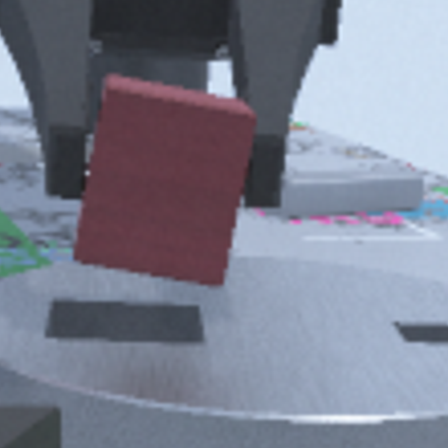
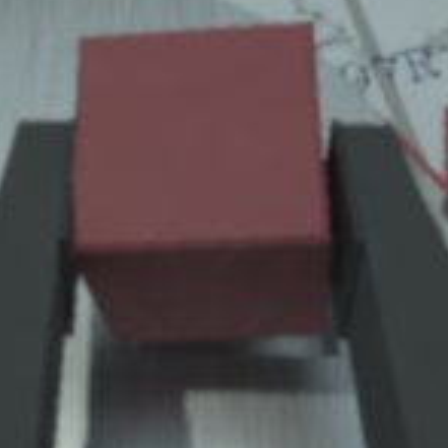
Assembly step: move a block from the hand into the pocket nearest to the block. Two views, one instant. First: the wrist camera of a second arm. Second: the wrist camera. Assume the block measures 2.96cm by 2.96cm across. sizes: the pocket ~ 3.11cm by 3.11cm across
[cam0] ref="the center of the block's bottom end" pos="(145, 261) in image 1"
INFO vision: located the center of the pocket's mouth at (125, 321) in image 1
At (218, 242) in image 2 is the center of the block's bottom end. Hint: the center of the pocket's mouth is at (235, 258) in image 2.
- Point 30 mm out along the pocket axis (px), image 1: (133, 174)
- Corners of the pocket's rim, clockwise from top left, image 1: (51, 299), (199, 305), (206, 344), (43, 338)
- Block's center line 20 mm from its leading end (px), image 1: (164, 165)
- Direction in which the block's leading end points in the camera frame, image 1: [-0.19, 0.98, 0.08]
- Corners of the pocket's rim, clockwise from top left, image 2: (140, 169), (328, 174), (341, 357), (134, 351)
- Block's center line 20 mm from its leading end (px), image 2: (206, 184)
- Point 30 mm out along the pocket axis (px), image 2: (251, 168)
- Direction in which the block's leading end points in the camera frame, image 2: [0.14, 0.48, 0.87]
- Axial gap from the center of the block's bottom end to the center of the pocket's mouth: 11.7 mm
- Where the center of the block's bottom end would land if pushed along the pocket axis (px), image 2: (214, 274)
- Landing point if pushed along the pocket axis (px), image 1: (142, 318)
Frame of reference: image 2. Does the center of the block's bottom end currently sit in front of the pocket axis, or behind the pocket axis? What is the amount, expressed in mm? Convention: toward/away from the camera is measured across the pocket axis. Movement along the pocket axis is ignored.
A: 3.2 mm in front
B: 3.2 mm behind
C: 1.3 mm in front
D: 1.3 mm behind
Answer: A
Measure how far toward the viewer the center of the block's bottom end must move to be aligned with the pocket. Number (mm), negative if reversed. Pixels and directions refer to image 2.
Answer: -3.2
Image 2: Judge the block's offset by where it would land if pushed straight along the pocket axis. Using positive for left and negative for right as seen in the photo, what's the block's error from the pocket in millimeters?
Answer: +3.0 mm
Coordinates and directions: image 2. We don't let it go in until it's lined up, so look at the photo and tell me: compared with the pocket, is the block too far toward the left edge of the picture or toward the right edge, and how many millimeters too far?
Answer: Toward the left edge, 3.0 mm
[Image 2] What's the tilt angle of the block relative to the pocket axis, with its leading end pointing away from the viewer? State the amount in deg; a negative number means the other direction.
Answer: 3
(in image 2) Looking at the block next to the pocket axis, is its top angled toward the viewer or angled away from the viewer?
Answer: Toward
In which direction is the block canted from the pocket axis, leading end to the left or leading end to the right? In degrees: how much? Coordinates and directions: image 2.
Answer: 7° right
